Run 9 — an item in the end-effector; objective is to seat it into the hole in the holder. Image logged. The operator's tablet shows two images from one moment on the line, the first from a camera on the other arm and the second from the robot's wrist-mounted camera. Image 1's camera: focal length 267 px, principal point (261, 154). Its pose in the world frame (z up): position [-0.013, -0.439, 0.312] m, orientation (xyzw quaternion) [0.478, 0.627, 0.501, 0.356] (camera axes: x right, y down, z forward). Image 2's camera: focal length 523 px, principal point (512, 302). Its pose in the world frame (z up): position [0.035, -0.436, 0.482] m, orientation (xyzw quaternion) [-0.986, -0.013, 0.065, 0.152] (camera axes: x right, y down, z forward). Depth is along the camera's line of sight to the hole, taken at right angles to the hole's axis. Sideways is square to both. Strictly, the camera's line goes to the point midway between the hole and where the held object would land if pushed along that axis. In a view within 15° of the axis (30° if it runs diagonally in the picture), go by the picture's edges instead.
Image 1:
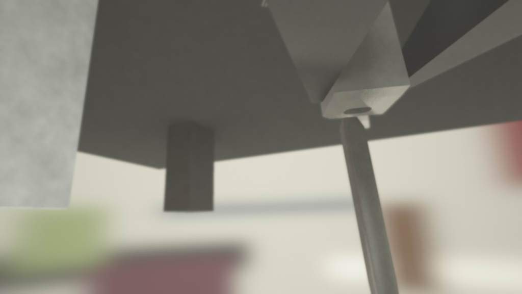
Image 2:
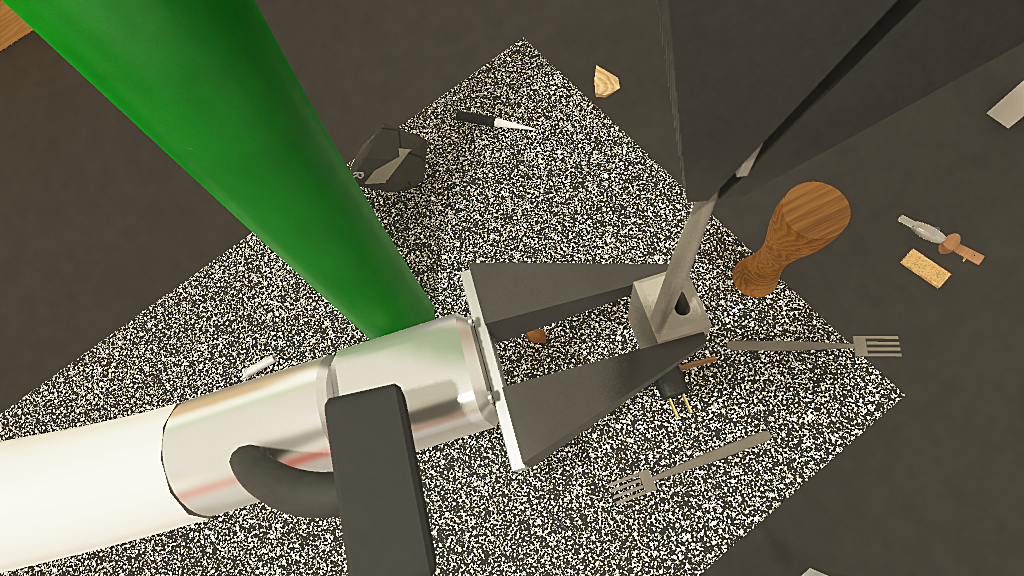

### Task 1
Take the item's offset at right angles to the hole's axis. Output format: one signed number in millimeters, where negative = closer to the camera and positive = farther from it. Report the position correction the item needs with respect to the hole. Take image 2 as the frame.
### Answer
16
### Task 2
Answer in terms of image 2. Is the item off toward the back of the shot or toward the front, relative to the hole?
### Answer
Toward the front
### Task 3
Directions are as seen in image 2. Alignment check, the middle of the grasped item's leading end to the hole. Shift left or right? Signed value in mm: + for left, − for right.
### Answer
-5
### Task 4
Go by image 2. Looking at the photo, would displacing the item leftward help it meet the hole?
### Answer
No
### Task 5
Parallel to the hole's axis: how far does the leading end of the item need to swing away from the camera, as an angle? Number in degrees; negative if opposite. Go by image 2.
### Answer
3
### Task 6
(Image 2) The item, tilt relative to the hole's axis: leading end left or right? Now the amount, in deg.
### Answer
1° left
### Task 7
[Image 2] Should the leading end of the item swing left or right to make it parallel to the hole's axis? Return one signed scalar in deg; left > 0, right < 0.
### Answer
-1
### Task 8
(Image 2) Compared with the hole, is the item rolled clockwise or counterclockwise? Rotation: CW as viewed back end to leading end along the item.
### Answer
Clockwise
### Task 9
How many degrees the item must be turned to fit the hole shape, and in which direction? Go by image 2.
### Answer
11° counterclockwise
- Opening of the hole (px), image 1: (357, 110)
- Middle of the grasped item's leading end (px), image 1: (349, 118)
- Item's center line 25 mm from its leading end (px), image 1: (363, 186)
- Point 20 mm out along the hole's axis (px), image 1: (366, 156)
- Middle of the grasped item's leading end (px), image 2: (656, 326)
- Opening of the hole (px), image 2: (679, 302)
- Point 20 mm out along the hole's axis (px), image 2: (687, 284)
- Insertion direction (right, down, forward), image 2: [0.15, 0.35, 0.92]
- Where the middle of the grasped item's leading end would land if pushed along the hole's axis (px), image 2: (653, 332)
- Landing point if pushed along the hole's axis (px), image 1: (345, 96)
